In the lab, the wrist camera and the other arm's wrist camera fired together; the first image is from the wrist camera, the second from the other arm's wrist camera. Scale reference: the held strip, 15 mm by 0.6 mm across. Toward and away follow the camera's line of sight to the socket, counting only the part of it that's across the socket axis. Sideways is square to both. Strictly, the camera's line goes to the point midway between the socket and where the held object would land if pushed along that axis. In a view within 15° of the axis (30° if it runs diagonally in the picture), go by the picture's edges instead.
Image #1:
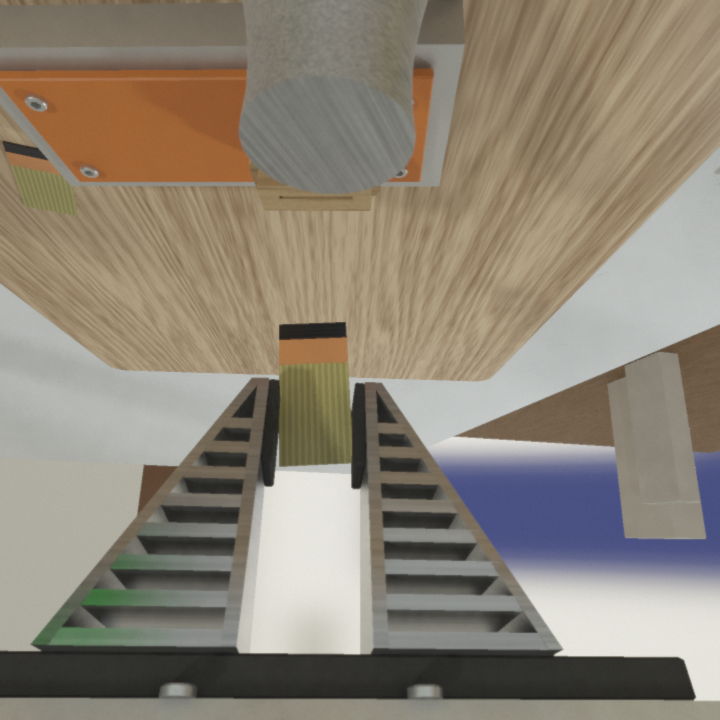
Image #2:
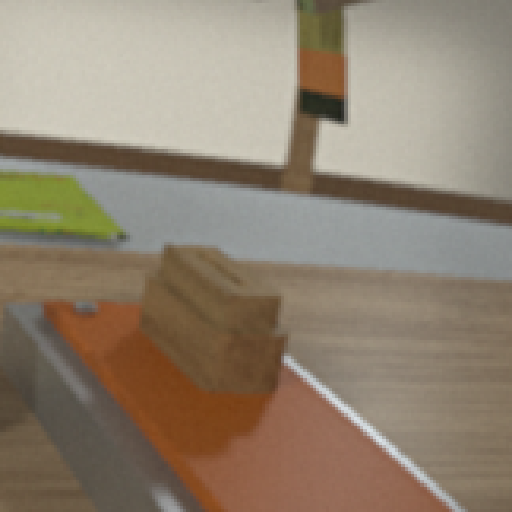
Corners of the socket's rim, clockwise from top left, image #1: [278, 197], [351, 197], [352, 200], [279, 200]
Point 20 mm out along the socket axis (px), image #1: [311, 283]
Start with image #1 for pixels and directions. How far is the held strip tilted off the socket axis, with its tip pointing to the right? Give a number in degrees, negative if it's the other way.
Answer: -3.7
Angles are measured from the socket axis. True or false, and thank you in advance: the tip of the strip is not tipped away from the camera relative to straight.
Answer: False
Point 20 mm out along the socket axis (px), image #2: [241, 136]
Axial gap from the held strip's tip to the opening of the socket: 24 mm
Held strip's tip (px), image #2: [322, 119]
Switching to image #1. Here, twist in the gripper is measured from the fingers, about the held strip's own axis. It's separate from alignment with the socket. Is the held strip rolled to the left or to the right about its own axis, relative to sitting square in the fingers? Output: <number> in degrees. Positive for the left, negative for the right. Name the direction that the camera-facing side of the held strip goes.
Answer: 3.2
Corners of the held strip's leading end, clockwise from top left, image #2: [298, 113], [301, 113], [347, 125], [344, 125]
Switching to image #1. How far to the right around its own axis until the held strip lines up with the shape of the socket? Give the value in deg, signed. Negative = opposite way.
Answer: -3.3
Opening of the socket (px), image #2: [221, 268]
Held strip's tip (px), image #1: [312, 323]
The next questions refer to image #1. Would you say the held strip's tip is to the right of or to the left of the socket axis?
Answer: Right
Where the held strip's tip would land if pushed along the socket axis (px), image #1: [317, 230]
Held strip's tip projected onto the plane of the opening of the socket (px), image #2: [296, 274]
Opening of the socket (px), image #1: [315, 198]
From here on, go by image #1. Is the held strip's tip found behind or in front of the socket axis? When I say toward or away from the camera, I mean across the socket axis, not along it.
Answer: Behind
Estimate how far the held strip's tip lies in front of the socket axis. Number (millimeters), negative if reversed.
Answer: -13
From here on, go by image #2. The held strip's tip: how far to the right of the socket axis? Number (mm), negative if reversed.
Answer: 12
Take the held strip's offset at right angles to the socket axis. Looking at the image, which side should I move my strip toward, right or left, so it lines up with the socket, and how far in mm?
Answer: Left, 12 mm
